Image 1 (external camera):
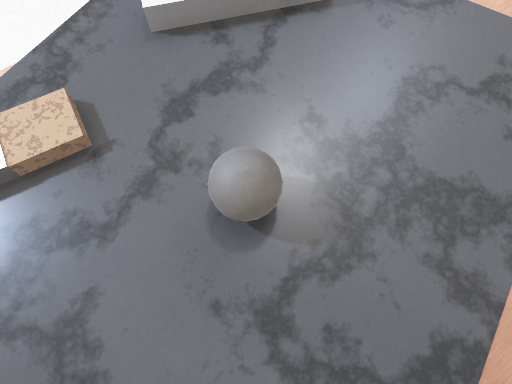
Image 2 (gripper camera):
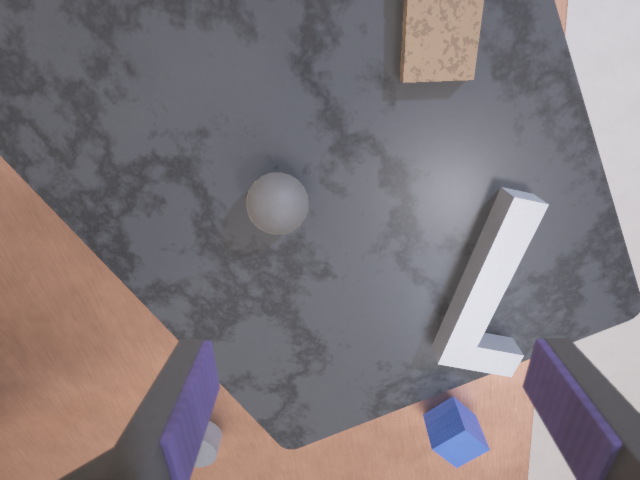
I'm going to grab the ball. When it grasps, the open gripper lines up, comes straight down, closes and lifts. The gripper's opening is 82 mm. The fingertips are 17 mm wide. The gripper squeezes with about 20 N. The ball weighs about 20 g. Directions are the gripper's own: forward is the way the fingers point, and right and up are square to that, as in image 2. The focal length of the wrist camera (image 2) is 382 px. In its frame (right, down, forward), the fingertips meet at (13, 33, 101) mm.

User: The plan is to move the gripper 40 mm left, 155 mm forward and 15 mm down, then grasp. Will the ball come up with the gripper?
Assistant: Yes
